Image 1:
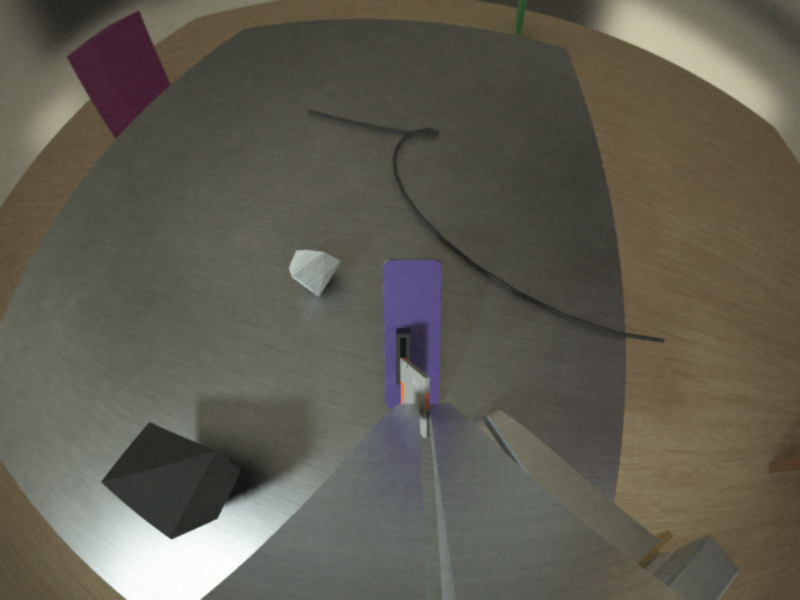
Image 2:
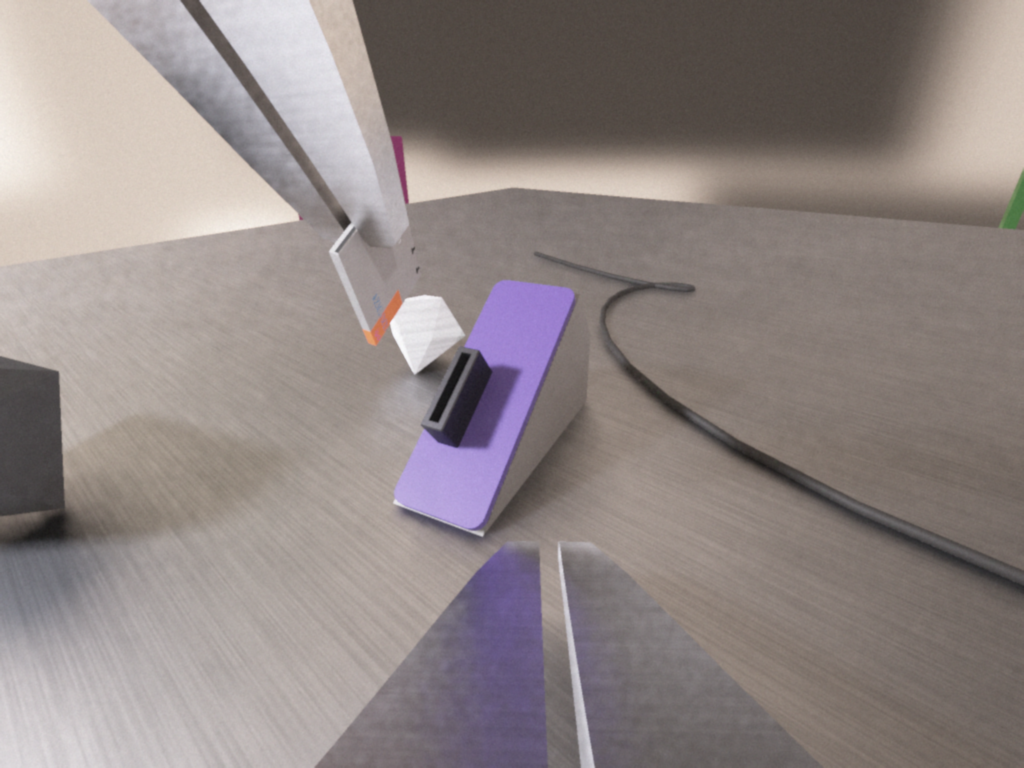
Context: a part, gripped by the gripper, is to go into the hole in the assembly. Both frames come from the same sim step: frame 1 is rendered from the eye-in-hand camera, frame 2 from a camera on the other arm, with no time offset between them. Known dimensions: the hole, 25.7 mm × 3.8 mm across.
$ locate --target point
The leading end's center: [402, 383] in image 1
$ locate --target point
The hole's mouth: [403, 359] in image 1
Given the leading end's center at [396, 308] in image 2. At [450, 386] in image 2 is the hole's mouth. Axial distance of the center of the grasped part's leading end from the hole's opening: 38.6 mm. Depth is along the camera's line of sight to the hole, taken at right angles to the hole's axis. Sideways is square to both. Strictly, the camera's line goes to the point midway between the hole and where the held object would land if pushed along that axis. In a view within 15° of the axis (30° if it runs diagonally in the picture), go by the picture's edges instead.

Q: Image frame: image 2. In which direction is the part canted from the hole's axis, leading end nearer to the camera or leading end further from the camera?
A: further
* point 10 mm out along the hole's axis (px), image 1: [403, 365]
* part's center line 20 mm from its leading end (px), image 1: [416, 398]
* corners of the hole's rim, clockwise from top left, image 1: [399, 337], [406, 337], [406, 381], [400, 381]
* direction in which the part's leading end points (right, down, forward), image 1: [-0.27, -0.06, 0.96]
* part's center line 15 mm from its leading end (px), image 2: [383, 268]
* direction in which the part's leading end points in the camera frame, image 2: [-0.01, 0.48, 0.88]
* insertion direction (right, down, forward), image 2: [0.28, 0.49, 0.83]
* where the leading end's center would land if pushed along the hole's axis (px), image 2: [452, 382]
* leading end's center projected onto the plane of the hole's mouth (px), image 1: [403, 357]
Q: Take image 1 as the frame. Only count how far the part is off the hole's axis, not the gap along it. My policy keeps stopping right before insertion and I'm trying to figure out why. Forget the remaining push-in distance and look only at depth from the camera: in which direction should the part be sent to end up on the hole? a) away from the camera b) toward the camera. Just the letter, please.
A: a
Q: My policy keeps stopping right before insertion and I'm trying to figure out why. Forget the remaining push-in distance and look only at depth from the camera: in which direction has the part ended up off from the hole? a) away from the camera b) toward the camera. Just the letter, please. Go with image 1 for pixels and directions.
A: b
